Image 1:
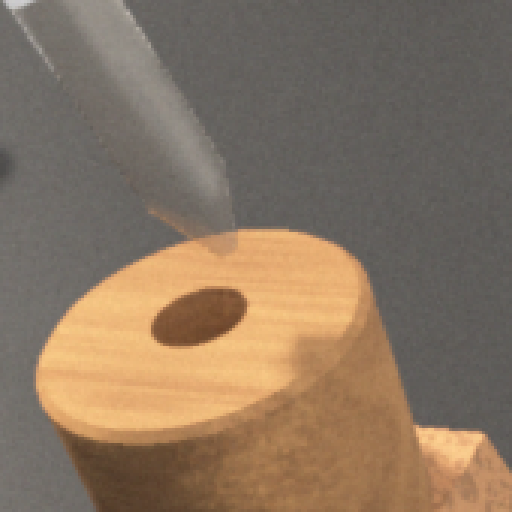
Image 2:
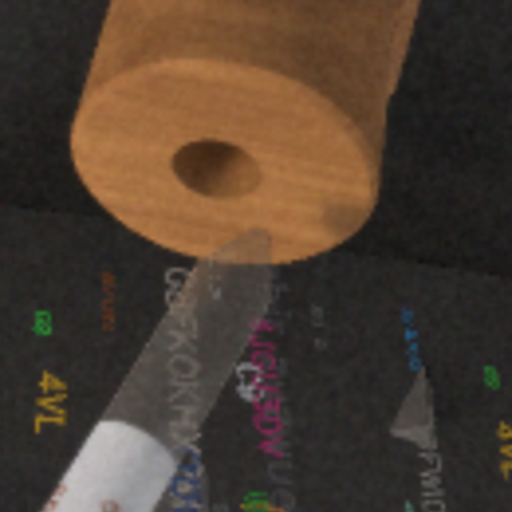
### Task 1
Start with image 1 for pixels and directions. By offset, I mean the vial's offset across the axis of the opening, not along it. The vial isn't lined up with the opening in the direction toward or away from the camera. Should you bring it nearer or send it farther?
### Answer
Farther
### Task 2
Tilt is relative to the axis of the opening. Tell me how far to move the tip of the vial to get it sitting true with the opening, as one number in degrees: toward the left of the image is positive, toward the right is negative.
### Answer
12°
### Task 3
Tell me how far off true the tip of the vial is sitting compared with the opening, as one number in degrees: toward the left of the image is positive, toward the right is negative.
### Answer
-12°
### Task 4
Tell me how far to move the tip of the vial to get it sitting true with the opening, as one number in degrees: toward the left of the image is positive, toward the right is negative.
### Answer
12°
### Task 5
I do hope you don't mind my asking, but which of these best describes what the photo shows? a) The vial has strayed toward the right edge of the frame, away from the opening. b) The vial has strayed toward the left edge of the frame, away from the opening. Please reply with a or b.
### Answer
a
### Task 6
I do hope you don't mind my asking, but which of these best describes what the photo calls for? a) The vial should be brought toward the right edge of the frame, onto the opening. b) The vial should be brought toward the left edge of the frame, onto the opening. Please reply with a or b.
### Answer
b
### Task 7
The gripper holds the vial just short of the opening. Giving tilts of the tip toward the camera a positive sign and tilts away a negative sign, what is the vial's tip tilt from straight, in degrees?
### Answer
+11°
